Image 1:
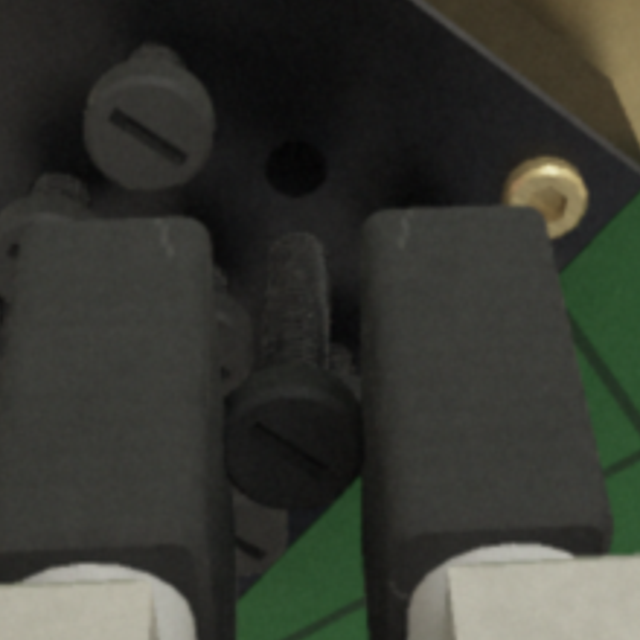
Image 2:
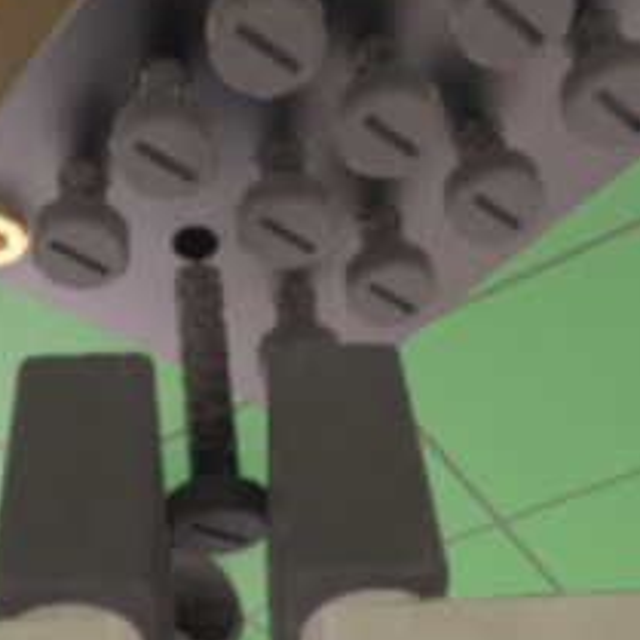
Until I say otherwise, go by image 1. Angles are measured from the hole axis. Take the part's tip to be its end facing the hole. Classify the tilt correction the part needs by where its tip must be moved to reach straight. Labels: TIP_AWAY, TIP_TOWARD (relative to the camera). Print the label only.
TIP_TOWARD
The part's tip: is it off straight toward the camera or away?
Away, by 6°.
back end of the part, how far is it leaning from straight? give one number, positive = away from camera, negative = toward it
-6°
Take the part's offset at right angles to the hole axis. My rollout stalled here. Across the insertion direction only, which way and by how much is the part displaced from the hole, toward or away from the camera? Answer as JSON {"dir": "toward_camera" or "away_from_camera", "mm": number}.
{"dir": "away_from_camera", "mm": 2.9}
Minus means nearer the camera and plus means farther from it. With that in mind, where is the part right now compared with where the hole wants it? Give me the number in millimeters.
+2.9 mm
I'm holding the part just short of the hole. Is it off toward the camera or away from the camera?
It's off away from the camera.
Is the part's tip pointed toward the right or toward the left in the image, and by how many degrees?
Toward the right, 2°
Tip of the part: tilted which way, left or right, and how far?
2° to the right
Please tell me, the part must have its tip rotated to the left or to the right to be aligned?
To the left.
